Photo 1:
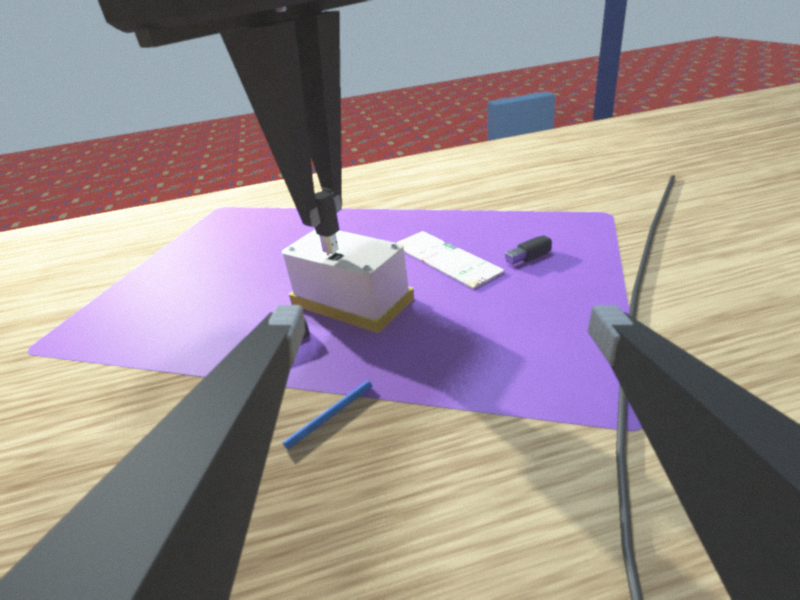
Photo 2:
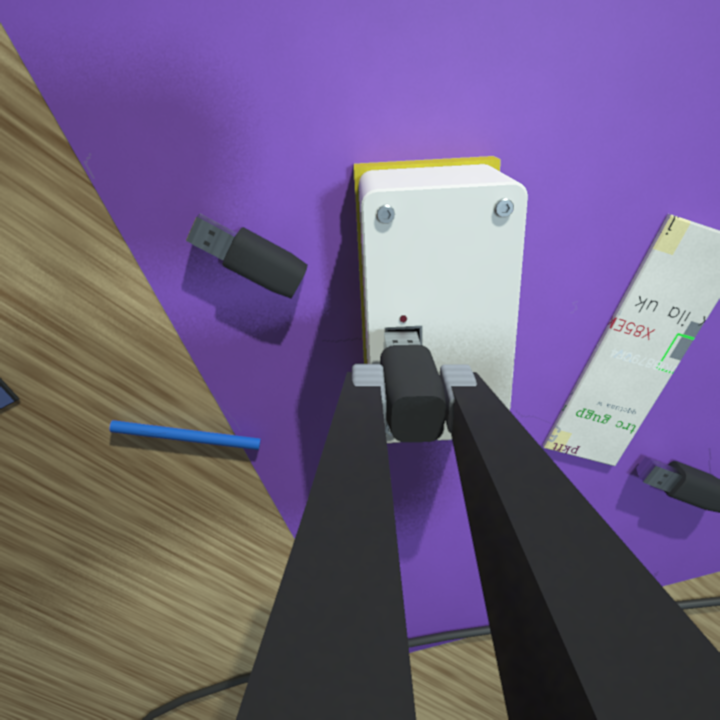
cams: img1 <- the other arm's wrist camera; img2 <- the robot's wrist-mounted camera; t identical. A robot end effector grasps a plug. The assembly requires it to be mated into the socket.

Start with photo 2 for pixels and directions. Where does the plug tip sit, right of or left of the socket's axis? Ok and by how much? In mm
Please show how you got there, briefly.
Tip at [399, 345], socket at [403, 342]
Gap along the axis ≈ 4.6 mm
Pushed straight in, it lands at [398, 338]
Its miss has a component of 4.6 px left
Scale that way ≈ 3.92 px/mm
Offset = 4.6 / 3.92 = 1.2 mm
Answer: 1.2 mm left
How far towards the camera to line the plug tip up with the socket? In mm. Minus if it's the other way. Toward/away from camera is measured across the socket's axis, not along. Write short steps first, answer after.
Photo 2: tip at [399, 345], socket at [403, 342]
Photo 1: tip at [331, 250], socket at [336, 256]
Let g be the gap along the axis, d the offset away from photo 2's camera, and s the offset to the right in photo 2
s ≈ -1.2 mm
In photo 2 it looks 0.6 mm out along the axis: 0.42 g + 0.91 d + 0.01 s = 0.6
In photo 1 it looks 4.0 mm out along the axis: 0.89 g - 0.26 d + 0.38 s = 4.0
Solving: g = 4.6 mm, d = -1.4 mm
Answer: -1.4
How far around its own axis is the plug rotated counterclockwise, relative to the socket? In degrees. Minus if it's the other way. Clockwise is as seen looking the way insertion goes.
-3
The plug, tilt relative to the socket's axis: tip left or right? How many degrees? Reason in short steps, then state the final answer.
Tip at [399, 345]
30 mm back along its center line: [415, 407]
If it were straight, that would be at [412, 408]
The difference has a component of 3.2 px right
At about 5.01 px/mm, that's 3.2 / 5.01 = 0.6 mm
Its tail end leans asin(0.6 / 30) = 1° that way, so its tip points left
Answer: 1° left
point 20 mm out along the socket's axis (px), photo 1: [329, 226]
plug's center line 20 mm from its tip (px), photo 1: [325, 219]
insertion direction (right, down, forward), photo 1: [0.11, 0.83, 0.55]
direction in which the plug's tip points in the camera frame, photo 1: [0.10, 0.84, 0.54]
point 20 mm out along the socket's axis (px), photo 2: [411, 379]
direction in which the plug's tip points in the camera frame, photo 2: [-0.04, -0.44, 0.90]
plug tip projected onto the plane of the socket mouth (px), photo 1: [332, 257]
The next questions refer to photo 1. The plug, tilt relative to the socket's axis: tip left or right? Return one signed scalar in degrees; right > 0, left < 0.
-1
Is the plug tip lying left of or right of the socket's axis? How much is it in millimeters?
1.9 mm left
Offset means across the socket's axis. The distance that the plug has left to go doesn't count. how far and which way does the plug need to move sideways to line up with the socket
1.9 mm right
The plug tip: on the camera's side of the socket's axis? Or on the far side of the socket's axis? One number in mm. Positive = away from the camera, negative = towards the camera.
-0.1
